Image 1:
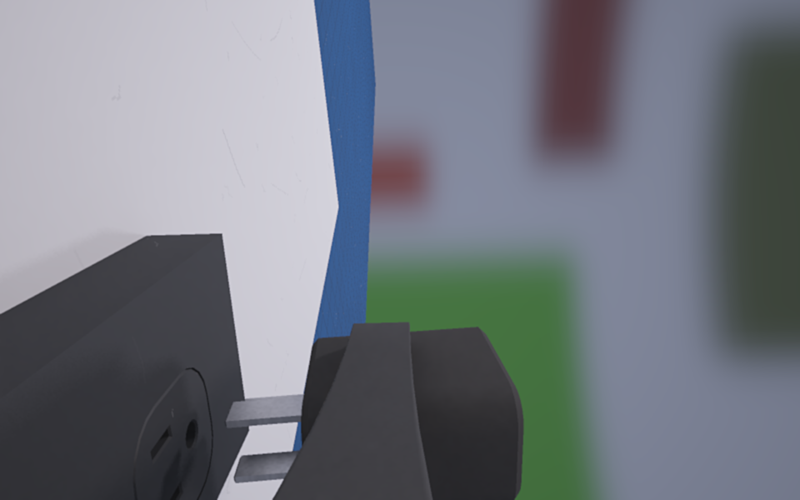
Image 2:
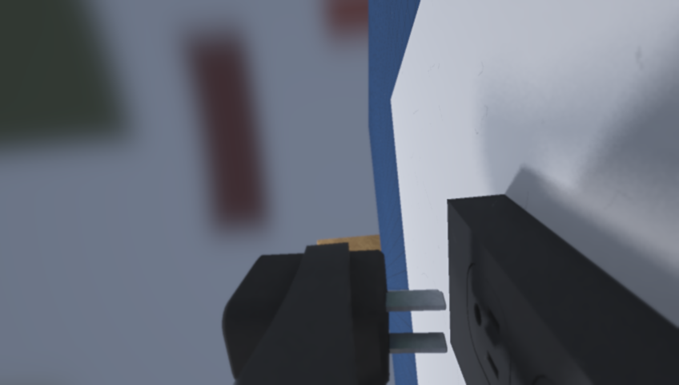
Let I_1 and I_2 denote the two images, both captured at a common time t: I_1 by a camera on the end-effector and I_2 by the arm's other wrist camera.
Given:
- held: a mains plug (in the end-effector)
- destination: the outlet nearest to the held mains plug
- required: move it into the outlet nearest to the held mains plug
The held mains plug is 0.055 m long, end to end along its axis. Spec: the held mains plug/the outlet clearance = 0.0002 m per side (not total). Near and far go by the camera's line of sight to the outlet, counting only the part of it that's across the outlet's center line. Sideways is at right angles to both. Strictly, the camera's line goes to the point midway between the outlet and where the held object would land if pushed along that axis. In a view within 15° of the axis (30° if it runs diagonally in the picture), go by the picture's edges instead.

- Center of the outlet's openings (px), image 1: (179, 454)
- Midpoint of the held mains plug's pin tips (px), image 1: (238, 426)
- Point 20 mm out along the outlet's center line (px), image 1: (283, 452)
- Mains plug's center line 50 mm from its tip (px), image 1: (475, 407)
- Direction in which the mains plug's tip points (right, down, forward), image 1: [-1.00, 0.06, -0.07]
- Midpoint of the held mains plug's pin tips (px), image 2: (442, 309)
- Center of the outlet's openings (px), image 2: (485, 328)
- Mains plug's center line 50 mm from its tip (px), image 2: (265, 314)
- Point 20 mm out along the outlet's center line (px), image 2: (405, 334)
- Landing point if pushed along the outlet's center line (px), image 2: (474, 307)
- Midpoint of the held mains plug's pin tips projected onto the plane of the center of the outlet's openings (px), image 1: (197, 427)
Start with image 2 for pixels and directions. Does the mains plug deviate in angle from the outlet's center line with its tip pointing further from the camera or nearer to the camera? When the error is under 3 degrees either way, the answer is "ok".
Nearer
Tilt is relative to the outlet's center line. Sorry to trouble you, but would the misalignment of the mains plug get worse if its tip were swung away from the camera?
No
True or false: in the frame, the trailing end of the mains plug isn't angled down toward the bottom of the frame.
True
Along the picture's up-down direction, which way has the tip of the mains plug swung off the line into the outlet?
Downward
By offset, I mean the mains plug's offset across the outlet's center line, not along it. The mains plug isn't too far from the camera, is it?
Yes, it is.
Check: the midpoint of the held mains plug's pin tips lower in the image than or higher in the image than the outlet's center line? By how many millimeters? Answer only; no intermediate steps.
Higher, 5.4 mm
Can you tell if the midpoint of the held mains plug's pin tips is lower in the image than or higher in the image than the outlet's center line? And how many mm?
Higher, 5.4 mm
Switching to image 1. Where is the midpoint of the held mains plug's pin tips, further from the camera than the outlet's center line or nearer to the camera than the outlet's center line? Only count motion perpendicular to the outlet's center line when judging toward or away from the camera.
Further
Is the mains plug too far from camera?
Yes
